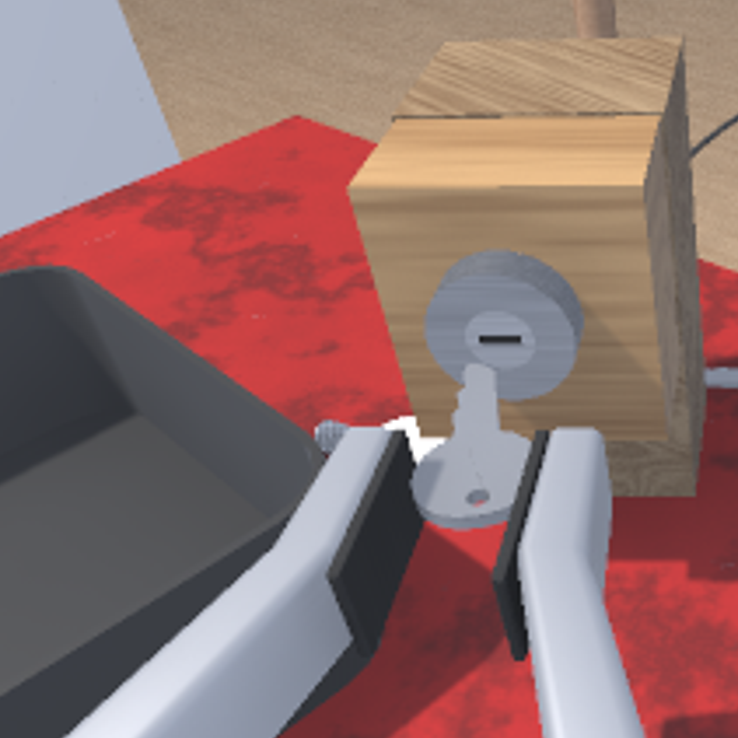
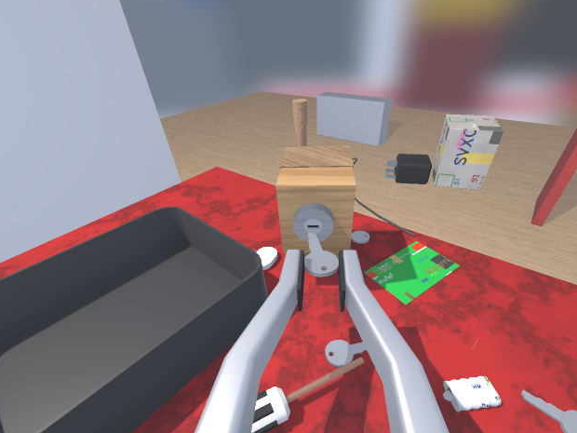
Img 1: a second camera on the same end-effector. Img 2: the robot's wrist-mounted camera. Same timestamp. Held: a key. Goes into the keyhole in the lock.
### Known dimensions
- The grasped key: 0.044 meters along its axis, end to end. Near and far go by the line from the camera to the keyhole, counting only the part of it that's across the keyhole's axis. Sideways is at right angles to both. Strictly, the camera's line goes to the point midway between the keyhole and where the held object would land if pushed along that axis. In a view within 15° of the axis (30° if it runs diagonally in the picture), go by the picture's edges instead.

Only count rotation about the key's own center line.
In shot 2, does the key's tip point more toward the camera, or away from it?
Away

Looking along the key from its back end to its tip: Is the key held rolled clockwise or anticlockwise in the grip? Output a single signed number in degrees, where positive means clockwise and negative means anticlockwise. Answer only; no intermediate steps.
0
